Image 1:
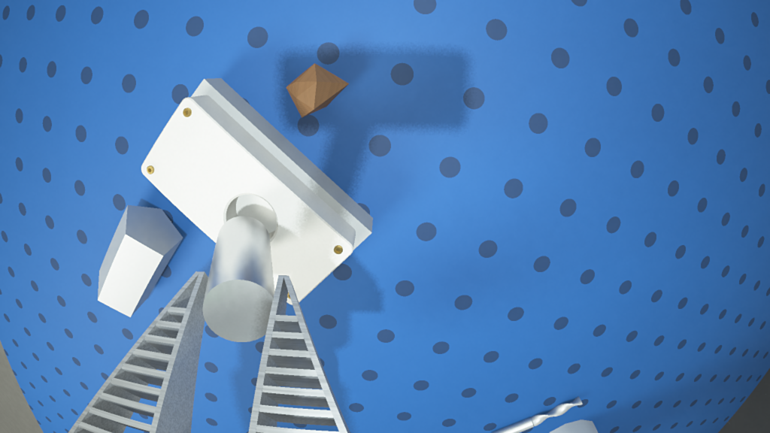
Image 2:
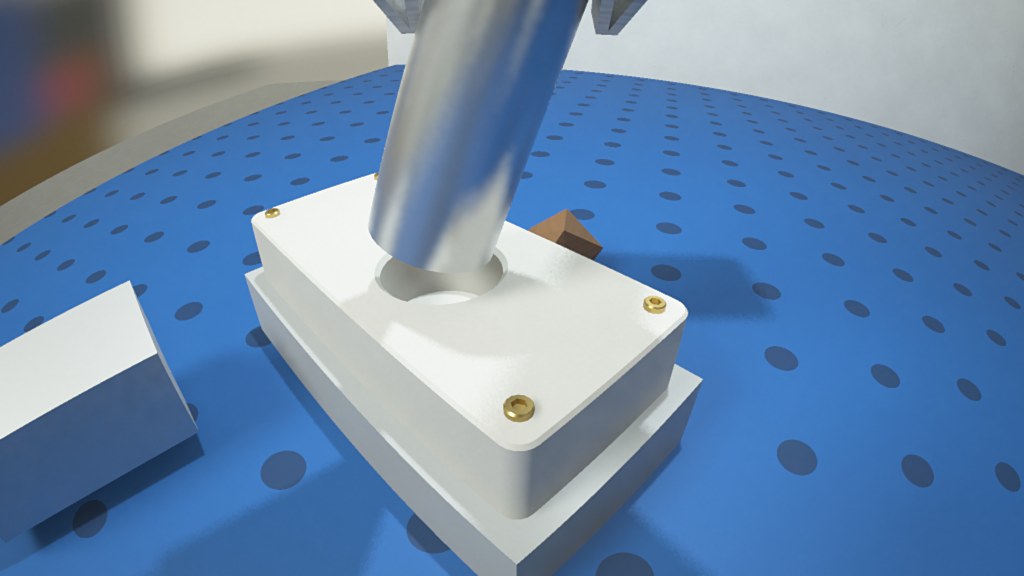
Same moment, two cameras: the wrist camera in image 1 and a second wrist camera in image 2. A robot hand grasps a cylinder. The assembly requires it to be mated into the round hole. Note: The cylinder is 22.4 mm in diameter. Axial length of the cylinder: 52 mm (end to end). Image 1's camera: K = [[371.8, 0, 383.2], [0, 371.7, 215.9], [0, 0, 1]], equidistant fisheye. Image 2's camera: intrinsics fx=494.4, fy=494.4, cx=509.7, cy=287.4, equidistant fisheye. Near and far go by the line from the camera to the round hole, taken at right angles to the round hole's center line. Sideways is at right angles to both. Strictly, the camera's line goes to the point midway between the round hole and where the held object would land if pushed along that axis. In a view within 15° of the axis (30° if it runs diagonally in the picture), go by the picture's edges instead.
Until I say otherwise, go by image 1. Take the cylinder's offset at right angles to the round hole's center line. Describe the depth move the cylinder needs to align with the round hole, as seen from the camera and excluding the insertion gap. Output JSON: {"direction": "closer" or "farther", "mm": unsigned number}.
{"direction": "closer", "mm": 4}
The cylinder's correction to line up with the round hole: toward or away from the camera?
Toward
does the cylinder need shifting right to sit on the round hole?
no
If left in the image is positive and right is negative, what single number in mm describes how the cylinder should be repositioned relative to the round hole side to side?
+3 mm
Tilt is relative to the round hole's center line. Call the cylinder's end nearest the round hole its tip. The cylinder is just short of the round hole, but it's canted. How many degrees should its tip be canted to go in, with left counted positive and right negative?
-13.0°
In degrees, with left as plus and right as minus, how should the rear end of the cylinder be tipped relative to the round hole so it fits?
+13.0°
